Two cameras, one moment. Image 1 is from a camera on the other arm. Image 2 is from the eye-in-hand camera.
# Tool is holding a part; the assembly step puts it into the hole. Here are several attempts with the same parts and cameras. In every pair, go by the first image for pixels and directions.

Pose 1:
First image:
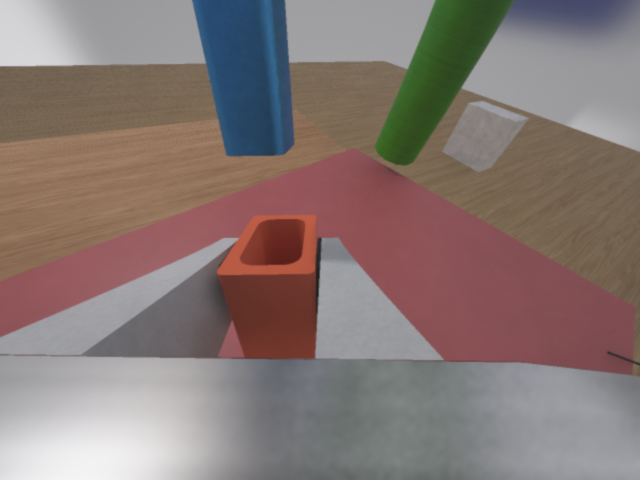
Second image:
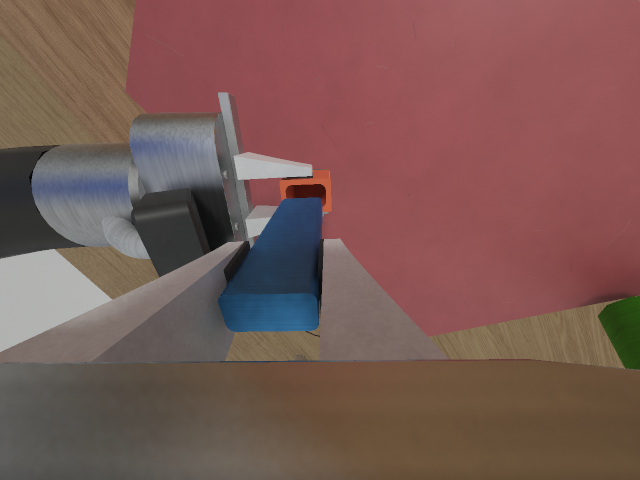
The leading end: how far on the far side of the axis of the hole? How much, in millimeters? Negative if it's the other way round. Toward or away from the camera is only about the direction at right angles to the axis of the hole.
0
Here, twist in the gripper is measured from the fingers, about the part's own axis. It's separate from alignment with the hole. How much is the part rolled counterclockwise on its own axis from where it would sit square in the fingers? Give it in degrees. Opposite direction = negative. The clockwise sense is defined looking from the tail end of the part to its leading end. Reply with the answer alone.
0
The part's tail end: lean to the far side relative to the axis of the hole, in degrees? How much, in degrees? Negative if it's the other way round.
0
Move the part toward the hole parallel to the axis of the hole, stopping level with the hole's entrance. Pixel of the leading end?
(277, 238)

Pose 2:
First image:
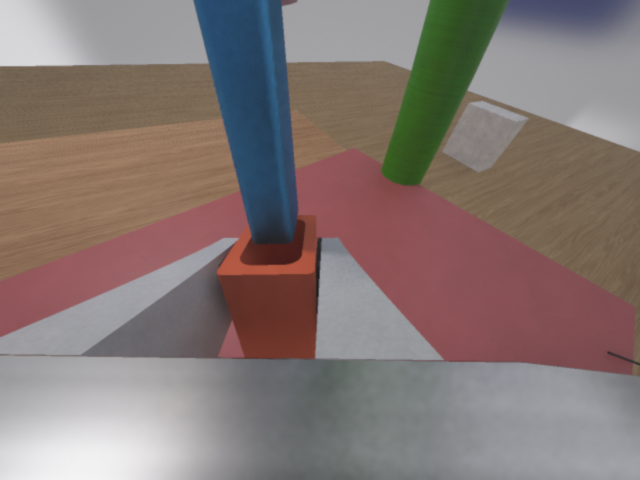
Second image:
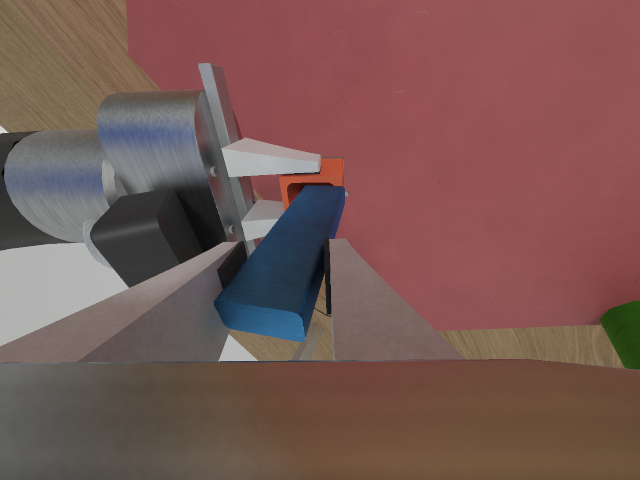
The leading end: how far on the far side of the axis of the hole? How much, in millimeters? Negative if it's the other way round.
8
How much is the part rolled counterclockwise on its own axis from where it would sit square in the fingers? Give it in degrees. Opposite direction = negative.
0
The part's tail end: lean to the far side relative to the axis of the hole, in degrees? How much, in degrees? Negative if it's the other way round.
-5
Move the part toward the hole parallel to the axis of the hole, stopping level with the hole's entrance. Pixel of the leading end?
(278, 226)
